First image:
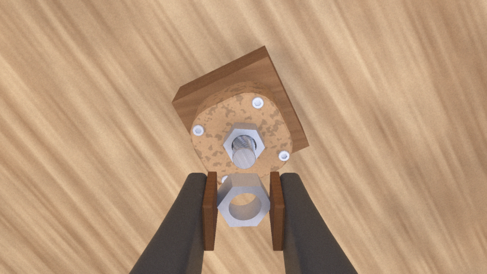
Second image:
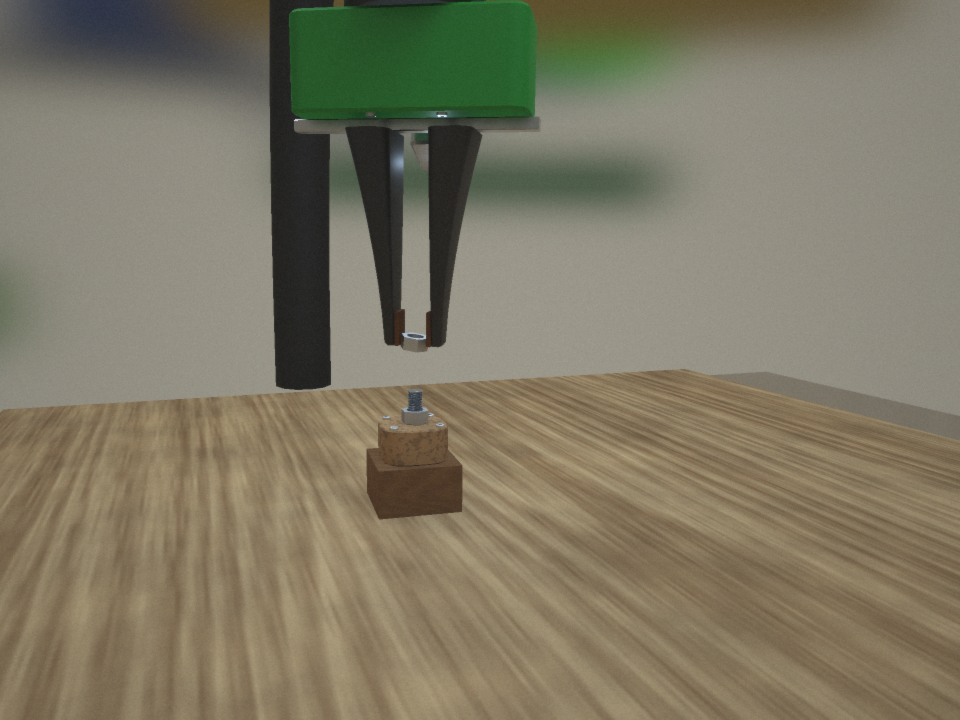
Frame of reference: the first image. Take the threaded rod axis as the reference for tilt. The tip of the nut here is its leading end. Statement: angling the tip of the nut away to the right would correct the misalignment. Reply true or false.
true
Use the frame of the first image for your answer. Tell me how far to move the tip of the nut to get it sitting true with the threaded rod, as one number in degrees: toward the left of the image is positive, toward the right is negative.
-8°
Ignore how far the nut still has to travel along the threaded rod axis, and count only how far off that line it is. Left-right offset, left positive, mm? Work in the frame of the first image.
0.7 mm
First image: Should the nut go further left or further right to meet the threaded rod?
right
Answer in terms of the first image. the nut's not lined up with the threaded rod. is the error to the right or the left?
to the left
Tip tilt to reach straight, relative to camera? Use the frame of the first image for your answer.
4° away from the camera.
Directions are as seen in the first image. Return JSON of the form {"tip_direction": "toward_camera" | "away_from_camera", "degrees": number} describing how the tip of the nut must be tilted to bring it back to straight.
{"tip_direction": "away_from_camera", "degrees": 4}
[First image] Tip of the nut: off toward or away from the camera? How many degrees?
Toward, 4°
